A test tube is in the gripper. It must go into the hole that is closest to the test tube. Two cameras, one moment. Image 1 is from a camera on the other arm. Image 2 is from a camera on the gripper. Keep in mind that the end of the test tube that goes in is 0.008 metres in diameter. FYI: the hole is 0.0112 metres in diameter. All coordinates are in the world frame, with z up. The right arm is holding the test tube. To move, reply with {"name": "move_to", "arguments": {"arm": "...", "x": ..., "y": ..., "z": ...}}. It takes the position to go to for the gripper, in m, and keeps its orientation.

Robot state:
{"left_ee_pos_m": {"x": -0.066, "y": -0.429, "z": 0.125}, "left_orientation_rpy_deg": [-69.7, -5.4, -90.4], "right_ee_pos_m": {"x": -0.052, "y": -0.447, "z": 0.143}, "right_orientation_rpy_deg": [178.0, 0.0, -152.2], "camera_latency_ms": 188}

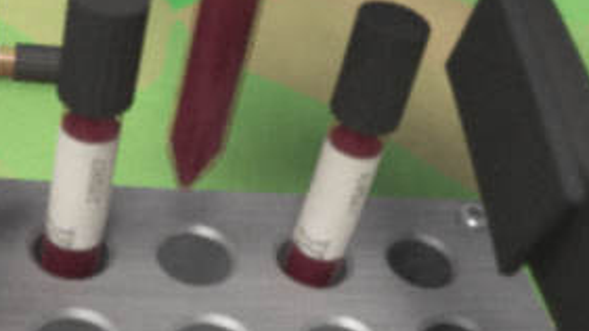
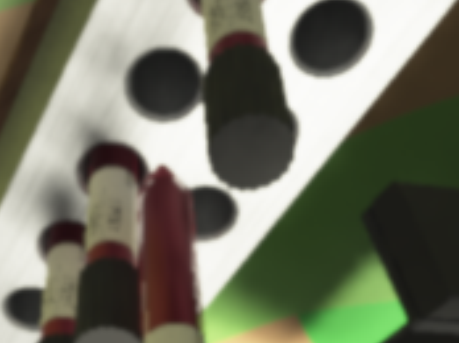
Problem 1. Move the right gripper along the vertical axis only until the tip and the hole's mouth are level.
{"name": "move_to", "arguments": {"arm": "right", "x": -0.052, "y": -0.447, "z": 0.129}}
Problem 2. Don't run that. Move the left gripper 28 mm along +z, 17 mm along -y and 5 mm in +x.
{"name": "move_to", "arguments": {"arm": "left", "x": -0.061, "y": -0.446, "z": 0.153}}
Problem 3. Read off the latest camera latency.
188 ms
